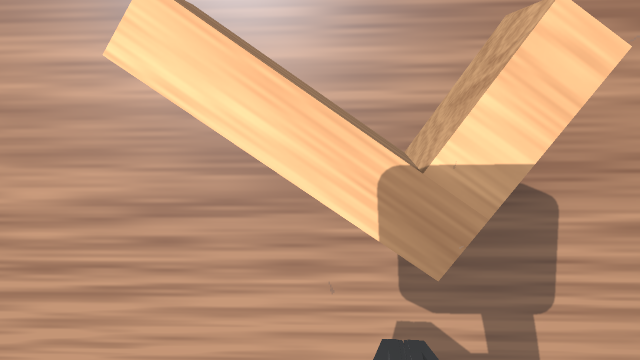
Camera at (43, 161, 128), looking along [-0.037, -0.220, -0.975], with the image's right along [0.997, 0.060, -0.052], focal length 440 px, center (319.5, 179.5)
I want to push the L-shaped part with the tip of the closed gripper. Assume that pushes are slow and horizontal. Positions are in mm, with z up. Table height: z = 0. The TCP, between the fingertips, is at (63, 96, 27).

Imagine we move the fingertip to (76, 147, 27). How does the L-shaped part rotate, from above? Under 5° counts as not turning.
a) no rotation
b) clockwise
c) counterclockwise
c
